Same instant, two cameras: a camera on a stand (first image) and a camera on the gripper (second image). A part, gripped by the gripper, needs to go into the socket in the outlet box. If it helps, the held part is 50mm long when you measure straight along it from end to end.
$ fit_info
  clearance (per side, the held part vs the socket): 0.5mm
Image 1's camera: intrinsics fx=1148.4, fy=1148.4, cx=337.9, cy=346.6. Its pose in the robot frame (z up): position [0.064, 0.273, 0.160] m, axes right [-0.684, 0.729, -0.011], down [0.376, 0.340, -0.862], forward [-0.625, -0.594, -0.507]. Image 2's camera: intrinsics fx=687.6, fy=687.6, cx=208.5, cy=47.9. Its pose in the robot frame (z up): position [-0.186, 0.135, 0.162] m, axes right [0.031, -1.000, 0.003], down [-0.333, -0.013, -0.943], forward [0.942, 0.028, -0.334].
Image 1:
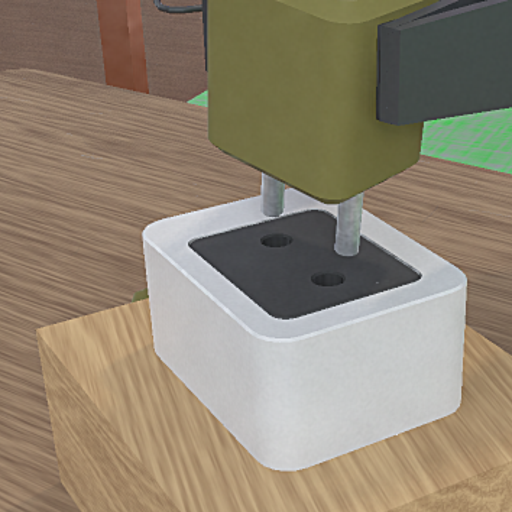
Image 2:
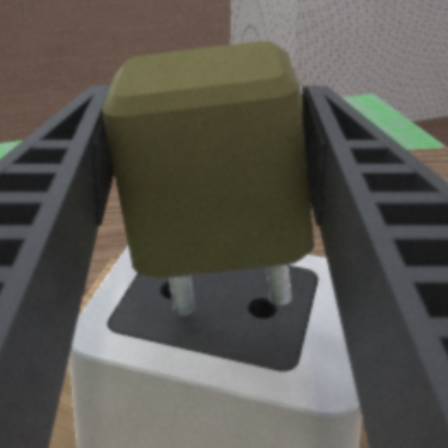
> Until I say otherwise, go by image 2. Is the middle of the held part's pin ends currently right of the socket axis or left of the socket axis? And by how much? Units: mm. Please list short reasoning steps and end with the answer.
Tip at (233, 305), socket at (217, 298)
Gap along the axis ≈ 2.7 mm
Pushed straight in, it lands at (232, 316)
Its miss has a component of 15.3 px right
Scale that way ≈ 4.94 px/mm
Offset = 15.3 / 4.94 = 3.1 mm
Answer: 3.1 mm right
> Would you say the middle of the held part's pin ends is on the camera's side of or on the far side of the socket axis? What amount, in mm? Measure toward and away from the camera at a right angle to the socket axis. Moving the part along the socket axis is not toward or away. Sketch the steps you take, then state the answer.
Image 2: tip at (233, 305), socket at (217, 298)
Image 1: tip at (308, 232), socket at (301, 258)
Let g be the gap along the axis, d the offset away from image 2's camera, and s the offset to the right in image 2
s ≈ 3.1 mm
In image 2 it looks -1.2 mm out along the axis: 0.77 g + 0.64 d - 0.01 s = -1.2
In image 1 it looks 5.0 mm out along the axis: 0.9 g - 0.31 d + 0.31 s = 5.0
Solving: g = 2.7 mm, d = -5.1 mm
Answer: 5.1 mm to the camera's side
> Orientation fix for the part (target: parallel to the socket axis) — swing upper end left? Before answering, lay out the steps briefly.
Tip at (233, 305)
50 mm back along its center line: (199, 68)
If it were straight, that would be at (237, 69)
The difference has a component of 38.4 px left
At about 5.72 px/mm, that's 38.4 / 5.72 = 6.7 mm
Its upper end leans asin(6.7 / 50) = 8° that way, so its tip points right
Answer: No
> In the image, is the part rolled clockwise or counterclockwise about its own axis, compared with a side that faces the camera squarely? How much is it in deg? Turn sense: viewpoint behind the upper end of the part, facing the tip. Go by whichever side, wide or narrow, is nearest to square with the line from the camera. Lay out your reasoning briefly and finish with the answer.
Across its tip, its midline runs from (175, 311) to (291, 299)
Square to the camera, that would run from (174, 314) to (290, 296)
So it's rolled about 4° clockwise
Answer: 4° clockwise
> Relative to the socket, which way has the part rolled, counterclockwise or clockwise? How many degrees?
17° counterclockwise
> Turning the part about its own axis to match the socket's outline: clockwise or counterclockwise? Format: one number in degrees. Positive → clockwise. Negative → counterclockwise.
17
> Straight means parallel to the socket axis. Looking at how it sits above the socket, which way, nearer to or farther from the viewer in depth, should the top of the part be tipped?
Toward the viewer
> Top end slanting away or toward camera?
away
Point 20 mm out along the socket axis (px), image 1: (298, 156)
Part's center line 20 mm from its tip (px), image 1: (314, 135)
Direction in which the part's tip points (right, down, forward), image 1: [-0.07, 0.80, 0.60]
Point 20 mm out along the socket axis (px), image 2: (218, 215)
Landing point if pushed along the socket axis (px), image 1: (308, 245)
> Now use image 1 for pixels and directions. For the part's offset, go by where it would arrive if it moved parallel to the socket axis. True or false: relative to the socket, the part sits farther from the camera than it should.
True
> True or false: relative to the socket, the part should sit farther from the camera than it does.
False
